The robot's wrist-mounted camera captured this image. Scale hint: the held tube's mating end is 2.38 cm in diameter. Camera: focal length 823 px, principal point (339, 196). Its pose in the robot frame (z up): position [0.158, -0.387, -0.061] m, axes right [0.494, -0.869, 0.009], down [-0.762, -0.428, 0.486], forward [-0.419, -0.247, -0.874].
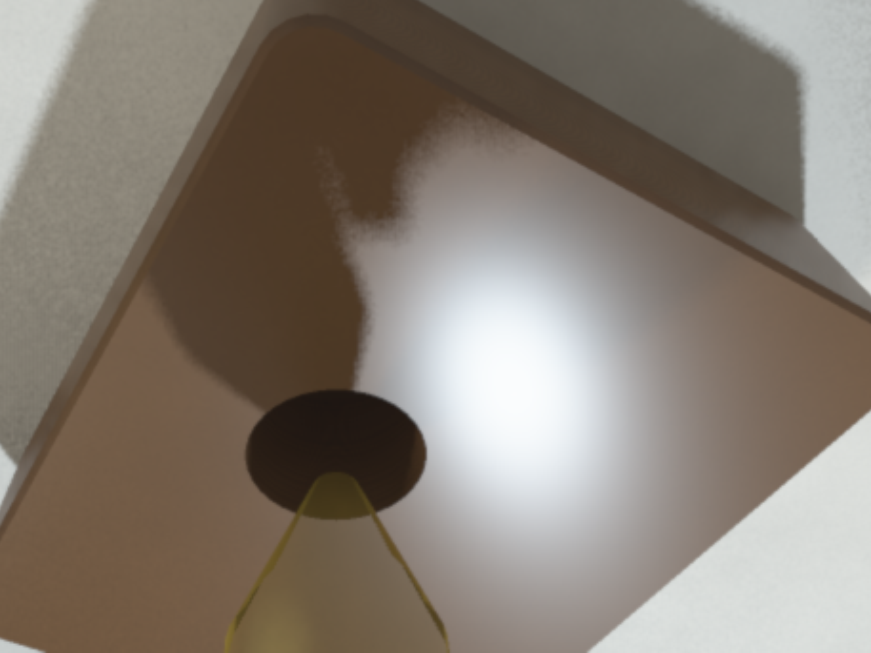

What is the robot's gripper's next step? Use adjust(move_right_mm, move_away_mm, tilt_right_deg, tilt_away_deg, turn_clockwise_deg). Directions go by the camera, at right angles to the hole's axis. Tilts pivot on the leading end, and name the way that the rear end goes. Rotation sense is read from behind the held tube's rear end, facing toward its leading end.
adjust(0.1, 0.1, 0, 0, 0)
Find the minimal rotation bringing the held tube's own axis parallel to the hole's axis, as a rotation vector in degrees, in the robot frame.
[0, 0, 0]
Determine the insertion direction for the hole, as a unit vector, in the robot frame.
[0.00, 0.00, -1.00]
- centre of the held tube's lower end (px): (335, 488)
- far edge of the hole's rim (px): (336, 520)
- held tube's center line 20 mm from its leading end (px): (336, 635)
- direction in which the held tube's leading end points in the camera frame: [-0.01, -0.49, 0.87]
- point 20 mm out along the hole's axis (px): (337, 592)
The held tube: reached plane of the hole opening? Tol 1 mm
no
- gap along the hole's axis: 5.2 mm
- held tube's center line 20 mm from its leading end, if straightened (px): (336, 635)
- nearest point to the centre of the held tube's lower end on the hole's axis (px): (336, 489)
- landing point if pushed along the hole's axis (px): (335, 457)
